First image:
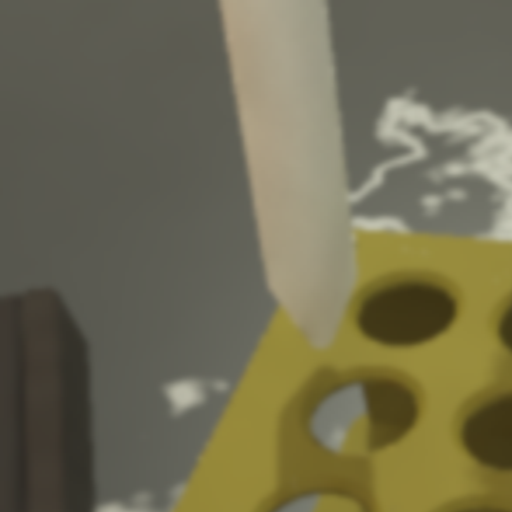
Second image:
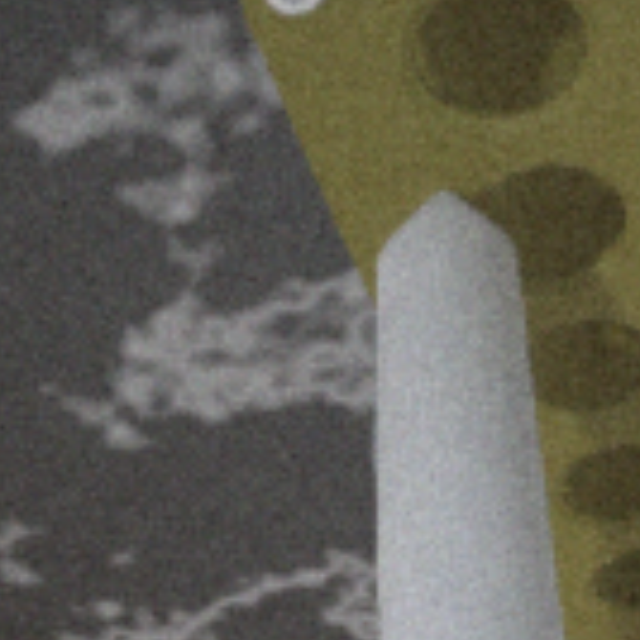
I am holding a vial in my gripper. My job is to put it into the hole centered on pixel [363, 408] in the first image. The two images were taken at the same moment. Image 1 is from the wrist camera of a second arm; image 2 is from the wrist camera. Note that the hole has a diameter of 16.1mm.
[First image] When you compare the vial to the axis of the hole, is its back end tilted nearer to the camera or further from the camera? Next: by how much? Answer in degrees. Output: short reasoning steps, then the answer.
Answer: If it were straight, the vial would be seen about 50° from end-on
It's seen about 54° from end-on
Its back end leans 54 - 50 = 4° further from the camera, so its tip points nearer to the camera
Final answer: 4° further
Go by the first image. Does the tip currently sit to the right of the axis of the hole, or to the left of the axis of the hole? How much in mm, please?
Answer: 3.8 mm left
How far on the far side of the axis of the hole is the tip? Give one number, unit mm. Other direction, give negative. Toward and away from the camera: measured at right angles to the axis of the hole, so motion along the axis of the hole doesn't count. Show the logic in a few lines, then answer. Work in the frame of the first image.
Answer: The first image: tip at [321, 341], hole at [363, 408]
The second image: tip at [444, 204], hole at [550, 231]
Let g be the gap along the axis, d the offset away from the first image's camera, and s the offset to the right in the first image
s ≈ -3.8 mm
In the first image it looks 11.1 mm out along the axis: 0.73 g + 0.68 d + 0.01 s = 11.1
In the second image it looks -4.1 mm out along the axis: 0.64 g - 0.64 d - 0.42 s = -4.1
Solving: g = 3.6 mm, d = 12.5 mm
Final answer: 12.5
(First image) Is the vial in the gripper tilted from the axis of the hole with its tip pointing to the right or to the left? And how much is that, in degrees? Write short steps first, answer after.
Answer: Tip at [321, 341]
50 mm back along its center line: [276, 25]
If it were straight, that would be at [250, 41]
The difference has a component of 30.0 px to the right
At about 8.02 px/mm, that's 30.0 / 8.02 = 3.7 mm
Its back end leans asin(3.7 / 50) = 4° that way, so its tip points to the left
Final answer: 4° left
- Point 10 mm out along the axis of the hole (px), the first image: [352, 358]
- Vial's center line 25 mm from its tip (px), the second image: [451, 357]
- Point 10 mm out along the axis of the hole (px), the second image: [557, 292]
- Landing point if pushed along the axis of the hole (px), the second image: [443, 183]
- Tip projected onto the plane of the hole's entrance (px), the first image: [325, 359]
